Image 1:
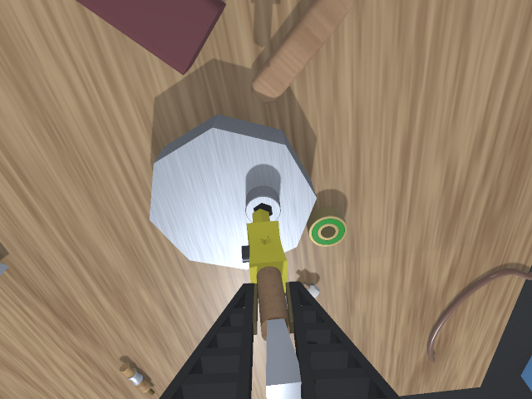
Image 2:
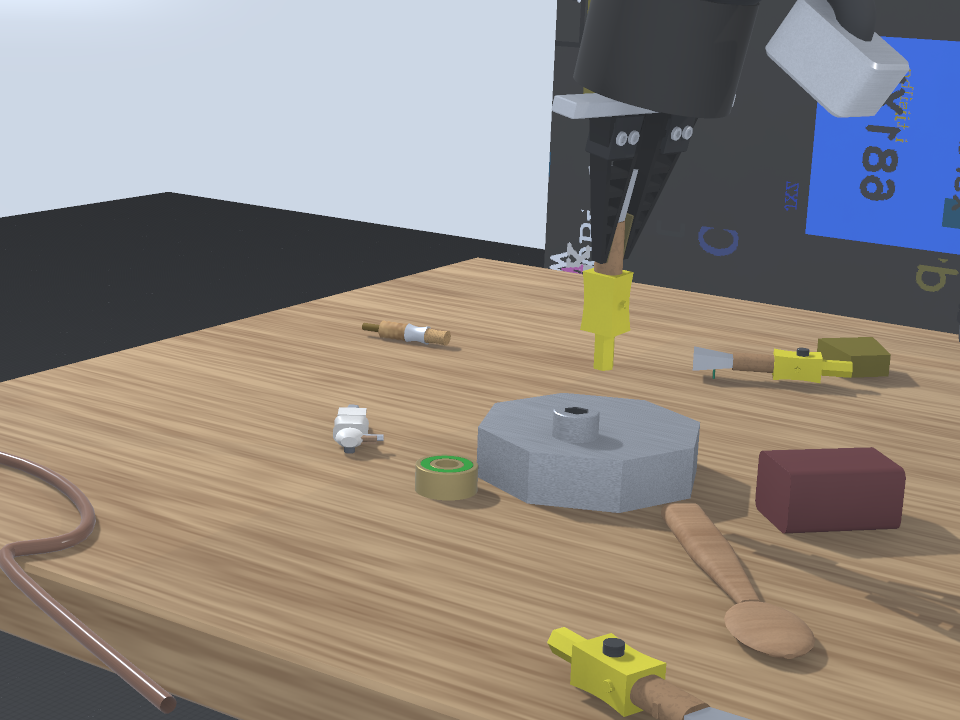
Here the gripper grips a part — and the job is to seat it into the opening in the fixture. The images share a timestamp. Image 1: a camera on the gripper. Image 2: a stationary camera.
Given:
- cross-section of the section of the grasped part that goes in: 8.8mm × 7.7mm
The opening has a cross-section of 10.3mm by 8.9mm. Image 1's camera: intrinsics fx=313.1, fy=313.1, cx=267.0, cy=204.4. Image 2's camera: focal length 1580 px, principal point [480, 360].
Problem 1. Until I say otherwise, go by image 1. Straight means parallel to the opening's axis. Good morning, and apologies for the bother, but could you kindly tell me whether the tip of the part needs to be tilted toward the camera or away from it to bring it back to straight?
Toward
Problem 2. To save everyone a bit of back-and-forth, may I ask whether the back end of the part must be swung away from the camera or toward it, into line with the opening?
Away
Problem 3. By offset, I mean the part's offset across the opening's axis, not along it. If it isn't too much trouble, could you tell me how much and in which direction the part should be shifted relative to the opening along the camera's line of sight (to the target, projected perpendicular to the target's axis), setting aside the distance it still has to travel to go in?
11.3 mm away from the camera
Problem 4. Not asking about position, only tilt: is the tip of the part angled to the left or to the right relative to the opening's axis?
Left
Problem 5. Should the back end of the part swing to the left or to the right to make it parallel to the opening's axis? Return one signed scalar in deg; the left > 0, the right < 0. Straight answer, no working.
3
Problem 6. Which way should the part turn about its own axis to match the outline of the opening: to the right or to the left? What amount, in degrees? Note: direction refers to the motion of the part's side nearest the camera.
Left, 6°
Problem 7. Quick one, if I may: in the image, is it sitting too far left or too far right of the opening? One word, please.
left
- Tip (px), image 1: [260, 216]
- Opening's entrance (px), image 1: [263, 211]
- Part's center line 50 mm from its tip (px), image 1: [271, 299]
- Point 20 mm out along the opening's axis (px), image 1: [263, 234]
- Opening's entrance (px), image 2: [576, 410]
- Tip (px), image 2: [603, 367]
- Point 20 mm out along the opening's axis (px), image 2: [579, 364]
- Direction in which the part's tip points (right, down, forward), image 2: [-0.02, 0.95, 0.32]
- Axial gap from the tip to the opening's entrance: 20.5 mm
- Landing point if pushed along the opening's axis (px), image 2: [600, 415]
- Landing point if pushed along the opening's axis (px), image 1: [260, 193]
